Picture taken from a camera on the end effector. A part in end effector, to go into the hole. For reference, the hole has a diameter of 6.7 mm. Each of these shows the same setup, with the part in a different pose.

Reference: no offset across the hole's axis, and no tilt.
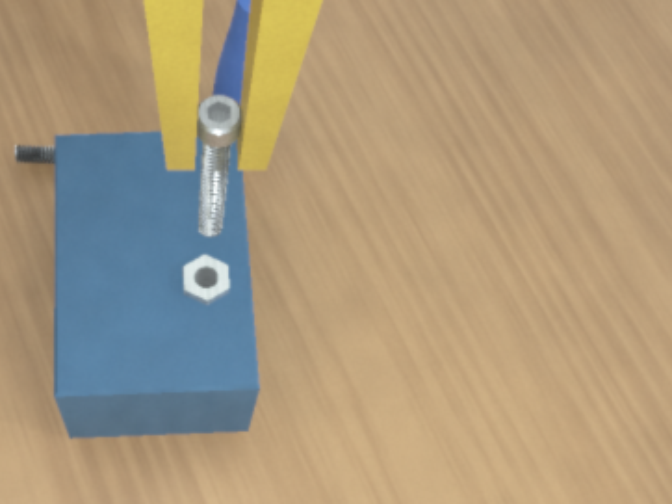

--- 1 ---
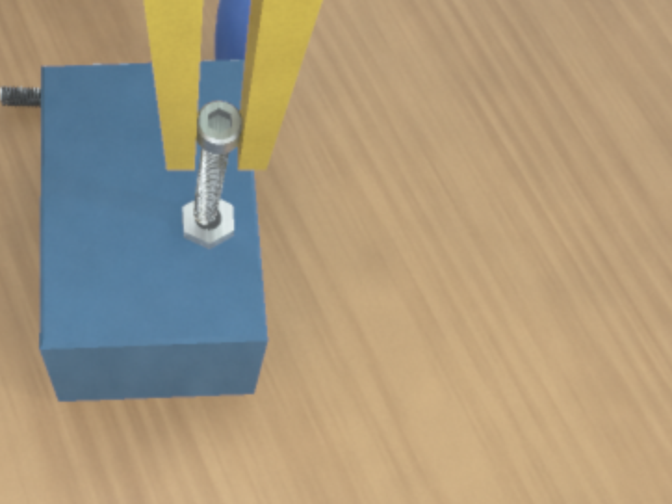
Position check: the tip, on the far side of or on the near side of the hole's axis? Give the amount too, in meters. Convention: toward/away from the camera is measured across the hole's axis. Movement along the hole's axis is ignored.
Far side, 0.0009 m
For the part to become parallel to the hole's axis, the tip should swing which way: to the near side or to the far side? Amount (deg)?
Near side, 7°

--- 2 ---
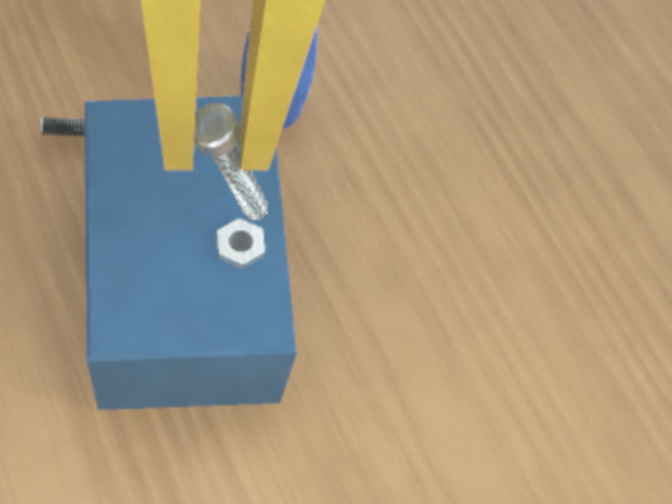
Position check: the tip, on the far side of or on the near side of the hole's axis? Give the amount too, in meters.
Near side, 0.0029 m
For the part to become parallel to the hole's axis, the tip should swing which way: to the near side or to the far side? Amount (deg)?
Near side, 12°

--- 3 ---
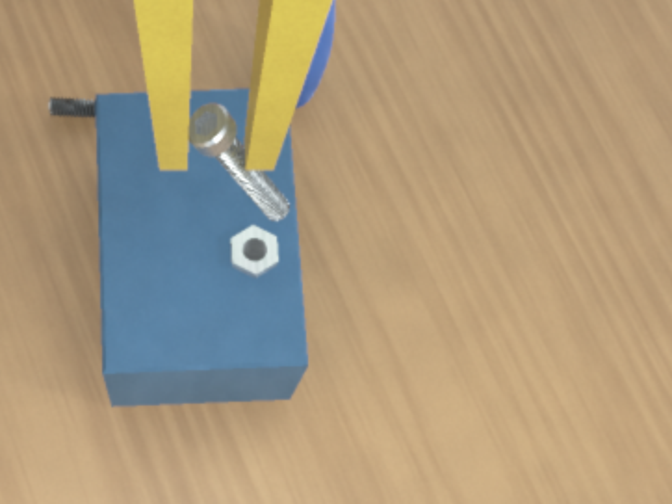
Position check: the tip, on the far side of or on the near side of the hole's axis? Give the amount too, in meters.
Far side, 0.0009 m
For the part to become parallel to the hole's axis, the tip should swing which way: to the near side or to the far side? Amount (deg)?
Near side, 8°

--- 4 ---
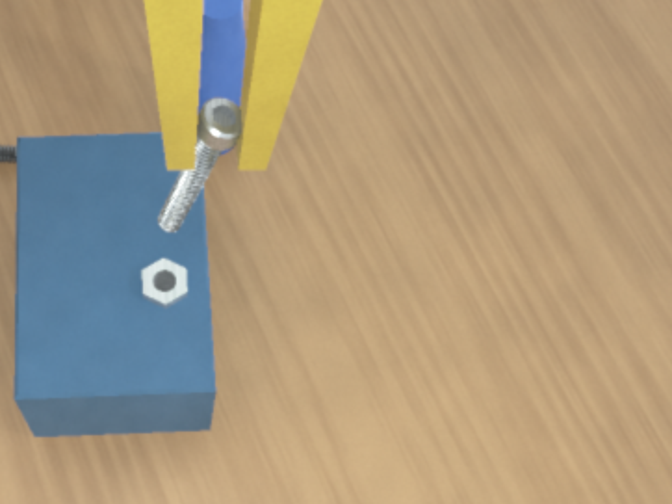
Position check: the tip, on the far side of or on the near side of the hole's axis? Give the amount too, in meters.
Far side, 0.0008 m
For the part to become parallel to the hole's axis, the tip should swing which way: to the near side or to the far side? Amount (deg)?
0°

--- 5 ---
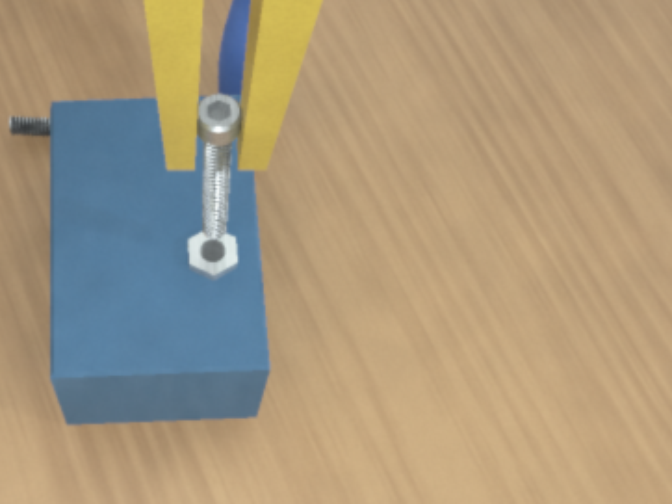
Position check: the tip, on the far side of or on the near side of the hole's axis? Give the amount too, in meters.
Far side, 0.0002 m
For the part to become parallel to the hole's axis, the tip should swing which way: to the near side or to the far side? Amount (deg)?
Far side, 2°

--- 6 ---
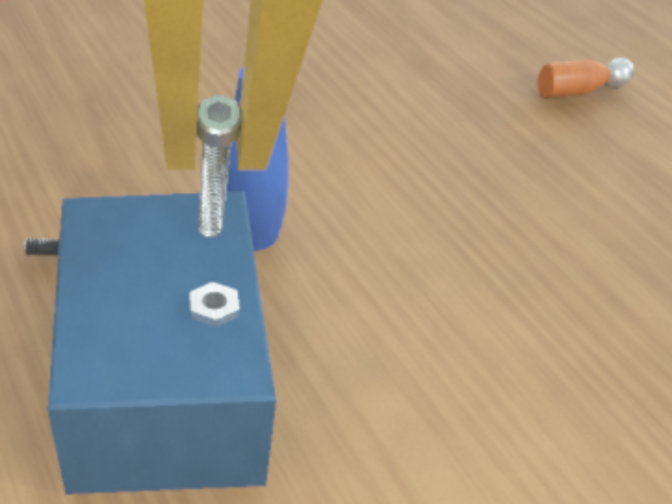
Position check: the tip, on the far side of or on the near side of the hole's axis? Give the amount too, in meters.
Far side, 0.0056 m
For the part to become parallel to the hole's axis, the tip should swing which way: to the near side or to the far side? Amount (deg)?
Near side, 20°

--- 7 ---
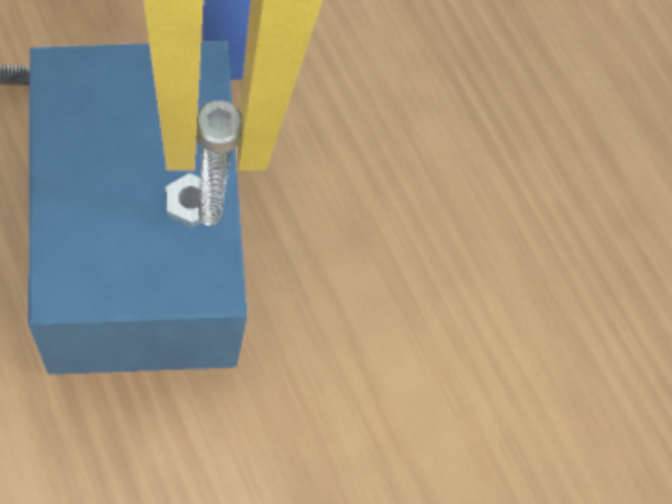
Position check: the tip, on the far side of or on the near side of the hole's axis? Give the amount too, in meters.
Near side, 0.0081 m
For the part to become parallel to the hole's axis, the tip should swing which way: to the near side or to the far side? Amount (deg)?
Near side, 5°
